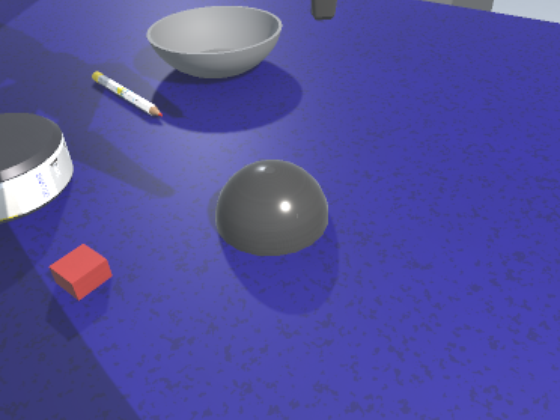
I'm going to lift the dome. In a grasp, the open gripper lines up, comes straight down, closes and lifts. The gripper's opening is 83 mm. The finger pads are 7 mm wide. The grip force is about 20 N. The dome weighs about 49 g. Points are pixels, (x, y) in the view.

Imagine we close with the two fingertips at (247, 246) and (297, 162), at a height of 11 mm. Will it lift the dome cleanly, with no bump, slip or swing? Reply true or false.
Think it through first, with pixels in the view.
Way in: clear.
The fingers overlap it by 23 mm from their tips.
Width at the pads: 63 mm
Once gripped, the pads press on it about 20° from head-on.
Weight: about 49 g
Center of mass: (271, 199), 1 mm horizontally from the middle of where it's gripped
The pads can hold that.
Answer: true
